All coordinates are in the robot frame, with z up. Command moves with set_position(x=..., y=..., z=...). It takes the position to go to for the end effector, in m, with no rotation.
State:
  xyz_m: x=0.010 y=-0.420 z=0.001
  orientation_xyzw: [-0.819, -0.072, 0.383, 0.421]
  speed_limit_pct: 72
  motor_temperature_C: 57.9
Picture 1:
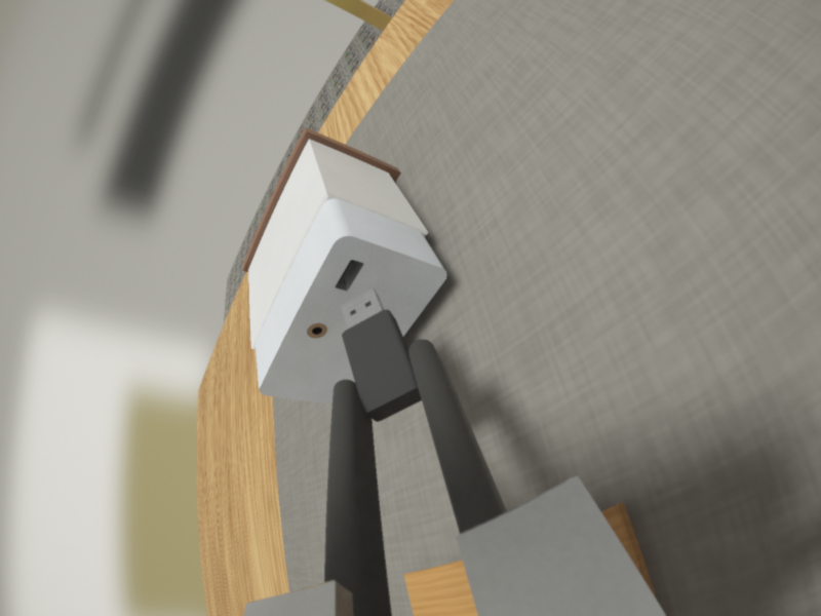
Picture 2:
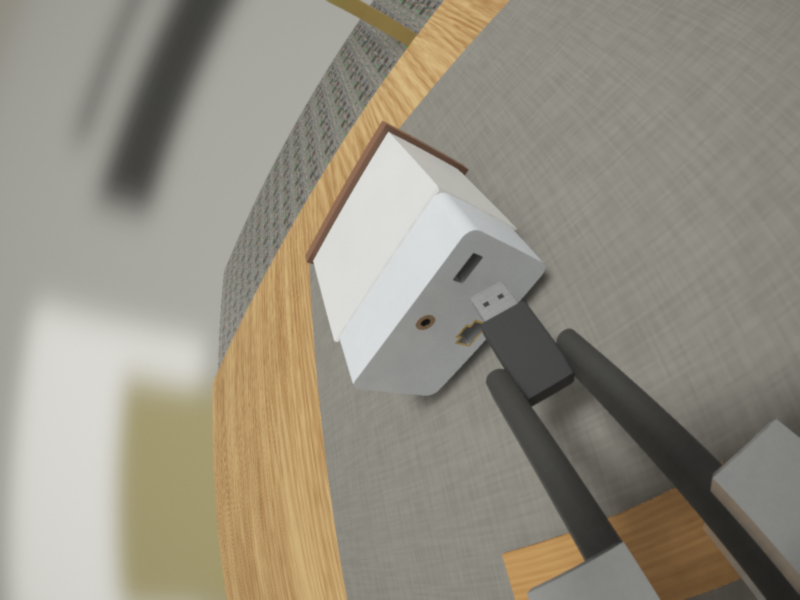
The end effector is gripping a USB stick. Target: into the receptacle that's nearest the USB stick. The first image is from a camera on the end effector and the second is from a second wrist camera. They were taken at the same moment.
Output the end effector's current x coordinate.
0.010 m
